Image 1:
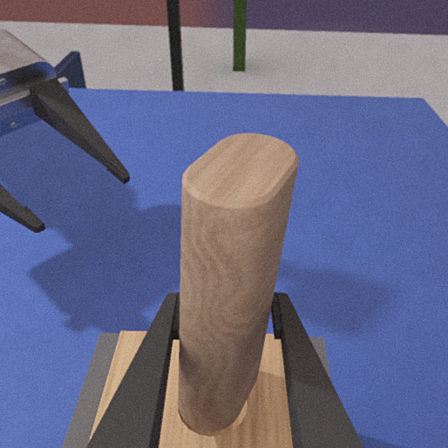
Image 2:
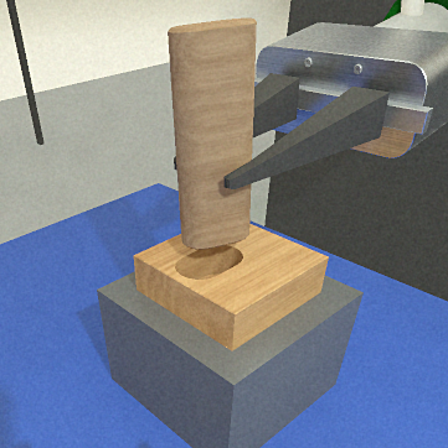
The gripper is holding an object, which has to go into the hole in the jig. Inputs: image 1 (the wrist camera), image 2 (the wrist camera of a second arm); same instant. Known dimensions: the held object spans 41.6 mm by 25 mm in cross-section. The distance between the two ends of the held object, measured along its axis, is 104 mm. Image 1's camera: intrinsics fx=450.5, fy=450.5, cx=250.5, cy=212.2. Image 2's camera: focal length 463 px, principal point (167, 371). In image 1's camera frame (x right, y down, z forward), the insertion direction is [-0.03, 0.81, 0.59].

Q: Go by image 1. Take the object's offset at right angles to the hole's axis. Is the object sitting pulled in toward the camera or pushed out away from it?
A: Pulled in toward the camera, 8.0 mm.

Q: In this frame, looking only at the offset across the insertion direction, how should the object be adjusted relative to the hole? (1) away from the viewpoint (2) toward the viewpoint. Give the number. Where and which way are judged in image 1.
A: 1

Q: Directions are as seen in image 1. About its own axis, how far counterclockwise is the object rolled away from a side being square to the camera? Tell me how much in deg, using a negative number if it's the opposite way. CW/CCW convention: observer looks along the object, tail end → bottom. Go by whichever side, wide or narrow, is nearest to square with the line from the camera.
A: -21

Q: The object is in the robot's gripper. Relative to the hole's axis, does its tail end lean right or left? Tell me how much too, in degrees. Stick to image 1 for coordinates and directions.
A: 4° right

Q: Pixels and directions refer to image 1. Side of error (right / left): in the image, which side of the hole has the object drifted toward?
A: Right

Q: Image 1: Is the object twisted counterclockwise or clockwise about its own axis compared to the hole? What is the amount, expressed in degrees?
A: 24° clockwise

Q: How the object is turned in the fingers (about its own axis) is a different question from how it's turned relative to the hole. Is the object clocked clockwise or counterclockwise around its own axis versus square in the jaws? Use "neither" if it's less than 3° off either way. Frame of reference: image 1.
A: Clockwise
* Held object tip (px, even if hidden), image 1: (219, 385)
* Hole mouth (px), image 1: (214, 384)
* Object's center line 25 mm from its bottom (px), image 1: (224, 346)
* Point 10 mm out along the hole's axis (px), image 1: (213, 370)
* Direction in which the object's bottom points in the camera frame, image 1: [-0.10, 0.81, 0.58]
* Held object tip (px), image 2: (215, 238)
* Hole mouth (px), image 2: (209, 261)
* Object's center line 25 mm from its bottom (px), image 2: (215, 196)
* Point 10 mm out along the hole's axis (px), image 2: (209, 246)
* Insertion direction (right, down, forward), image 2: [0.04, 0.72, 0.69]
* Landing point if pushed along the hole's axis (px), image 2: (215, 254)
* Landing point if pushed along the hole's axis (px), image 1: (220, 401)
